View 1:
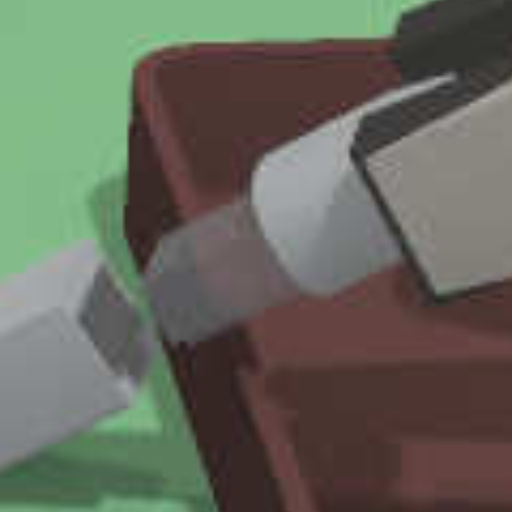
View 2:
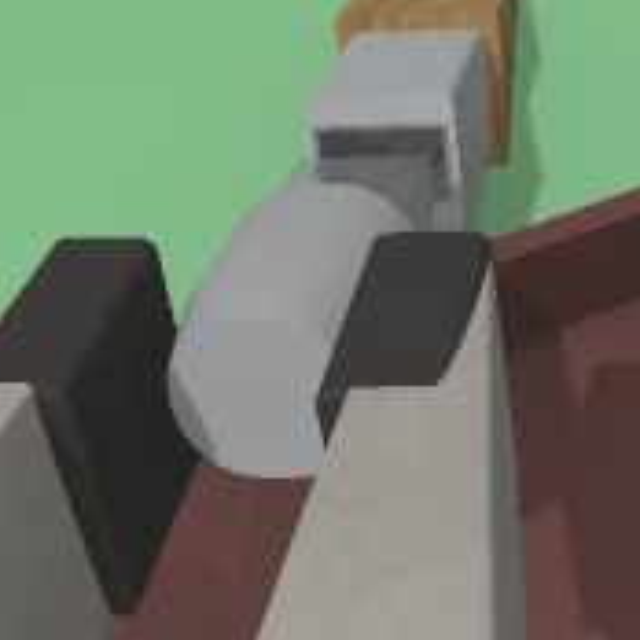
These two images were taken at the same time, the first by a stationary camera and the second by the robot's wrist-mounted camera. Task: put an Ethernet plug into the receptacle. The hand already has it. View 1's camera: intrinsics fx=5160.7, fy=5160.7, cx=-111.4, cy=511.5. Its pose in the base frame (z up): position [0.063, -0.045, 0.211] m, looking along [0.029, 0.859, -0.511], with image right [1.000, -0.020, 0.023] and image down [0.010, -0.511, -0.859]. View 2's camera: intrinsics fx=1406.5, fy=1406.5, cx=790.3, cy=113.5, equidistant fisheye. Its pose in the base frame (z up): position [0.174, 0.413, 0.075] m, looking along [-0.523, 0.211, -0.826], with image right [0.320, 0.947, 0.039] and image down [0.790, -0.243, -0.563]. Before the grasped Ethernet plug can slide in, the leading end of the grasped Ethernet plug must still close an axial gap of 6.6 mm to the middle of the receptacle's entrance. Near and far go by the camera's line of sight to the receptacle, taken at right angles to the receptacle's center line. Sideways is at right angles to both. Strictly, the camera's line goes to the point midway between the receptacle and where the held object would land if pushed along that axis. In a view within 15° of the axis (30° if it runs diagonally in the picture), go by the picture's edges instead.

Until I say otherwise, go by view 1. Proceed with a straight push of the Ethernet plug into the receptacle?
Yes. It's lined up and straight, so push it straight in.

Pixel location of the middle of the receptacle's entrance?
(109, 321)

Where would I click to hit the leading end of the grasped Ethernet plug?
(163, 292)

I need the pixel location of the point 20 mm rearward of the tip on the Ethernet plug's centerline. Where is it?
(333, 207)

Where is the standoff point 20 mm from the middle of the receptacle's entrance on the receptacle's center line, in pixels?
(277, 236)

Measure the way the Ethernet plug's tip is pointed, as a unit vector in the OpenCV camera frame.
[-0.80, 0.39, 0.46]

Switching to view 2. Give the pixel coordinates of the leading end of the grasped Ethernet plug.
(368, 190)

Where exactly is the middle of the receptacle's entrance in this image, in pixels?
(383, 164)

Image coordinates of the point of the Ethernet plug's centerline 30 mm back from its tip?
(284, 356)

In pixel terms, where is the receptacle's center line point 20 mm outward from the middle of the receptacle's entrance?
(336, 256)

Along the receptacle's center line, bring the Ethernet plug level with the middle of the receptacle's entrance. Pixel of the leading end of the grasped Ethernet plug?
(382, 163)

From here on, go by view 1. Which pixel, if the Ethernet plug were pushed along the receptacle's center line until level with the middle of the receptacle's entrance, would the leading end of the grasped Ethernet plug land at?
(108, 320)
